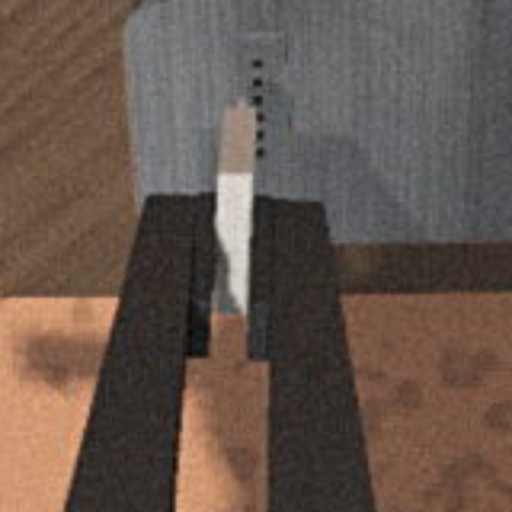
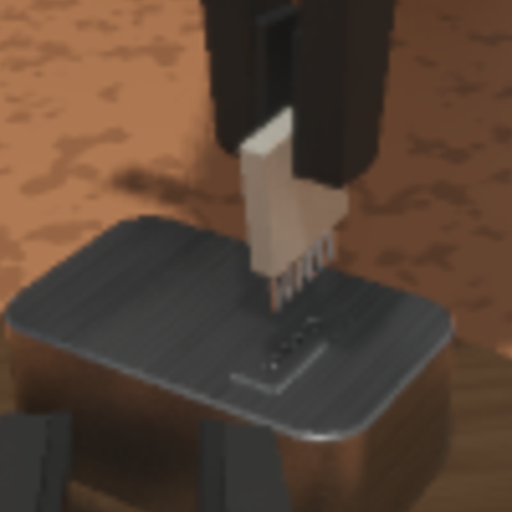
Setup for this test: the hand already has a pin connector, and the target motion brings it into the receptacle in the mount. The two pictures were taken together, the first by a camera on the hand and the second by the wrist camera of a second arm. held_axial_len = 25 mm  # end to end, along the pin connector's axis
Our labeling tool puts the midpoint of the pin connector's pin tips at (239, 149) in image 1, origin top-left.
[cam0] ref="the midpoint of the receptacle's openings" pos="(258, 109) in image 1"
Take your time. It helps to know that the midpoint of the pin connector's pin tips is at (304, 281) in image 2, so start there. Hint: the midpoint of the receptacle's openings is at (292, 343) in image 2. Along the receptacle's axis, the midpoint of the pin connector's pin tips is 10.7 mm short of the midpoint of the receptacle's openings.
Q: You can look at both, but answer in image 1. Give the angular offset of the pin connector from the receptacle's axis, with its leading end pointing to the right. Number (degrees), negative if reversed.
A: 0

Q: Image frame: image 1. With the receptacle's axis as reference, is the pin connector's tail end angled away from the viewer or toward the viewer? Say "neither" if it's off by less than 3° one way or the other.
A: Toward

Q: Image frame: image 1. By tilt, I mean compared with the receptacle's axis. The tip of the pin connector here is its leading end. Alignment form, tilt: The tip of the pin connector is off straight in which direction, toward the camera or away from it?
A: The tip is off straight by 7° away from the camera.

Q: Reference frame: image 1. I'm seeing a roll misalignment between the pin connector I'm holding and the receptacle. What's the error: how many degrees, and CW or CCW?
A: 4° CW

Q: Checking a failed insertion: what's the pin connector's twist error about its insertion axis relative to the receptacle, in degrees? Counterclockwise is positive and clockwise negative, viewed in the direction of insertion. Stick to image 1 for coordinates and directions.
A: -4°

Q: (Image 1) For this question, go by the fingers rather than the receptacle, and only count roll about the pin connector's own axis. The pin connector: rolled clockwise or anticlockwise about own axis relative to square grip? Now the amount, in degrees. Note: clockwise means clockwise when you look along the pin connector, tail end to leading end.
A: 0°

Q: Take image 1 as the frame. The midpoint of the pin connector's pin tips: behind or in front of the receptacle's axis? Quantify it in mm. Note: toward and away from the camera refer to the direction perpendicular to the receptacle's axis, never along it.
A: In front, 0.4 mm
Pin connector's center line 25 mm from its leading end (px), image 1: (232, 246)
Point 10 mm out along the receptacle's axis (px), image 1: (257, 150)
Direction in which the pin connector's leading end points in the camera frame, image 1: [0.05, -0.36, 0.93]
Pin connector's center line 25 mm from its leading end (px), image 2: (290, 118)
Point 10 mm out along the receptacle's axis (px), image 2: (292, 280)
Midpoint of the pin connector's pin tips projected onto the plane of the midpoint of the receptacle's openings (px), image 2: (304, 349)
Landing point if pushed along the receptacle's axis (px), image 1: (241, 106)
